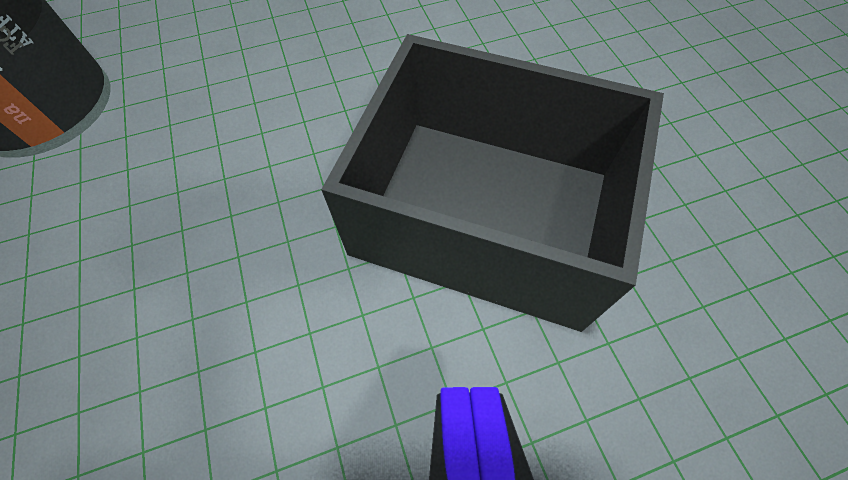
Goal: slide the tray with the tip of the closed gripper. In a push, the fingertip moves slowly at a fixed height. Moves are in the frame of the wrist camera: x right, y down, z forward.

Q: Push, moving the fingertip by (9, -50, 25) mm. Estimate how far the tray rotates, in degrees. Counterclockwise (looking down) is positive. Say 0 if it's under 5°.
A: 0

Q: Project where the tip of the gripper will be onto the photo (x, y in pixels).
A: (490, 209)

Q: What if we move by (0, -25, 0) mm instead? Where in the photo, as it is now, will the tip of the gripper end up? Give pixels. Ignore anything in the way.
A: (468, 300)

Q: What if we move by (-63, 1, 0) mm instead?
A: (219, 402)

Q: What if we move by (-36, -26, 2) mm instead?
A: (330, 294)

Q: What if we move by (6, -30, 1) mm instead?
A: (491, 281)

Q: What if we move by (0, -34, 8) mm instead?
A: (465, 263)

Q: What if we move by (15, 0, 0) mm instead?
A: (526, 398)
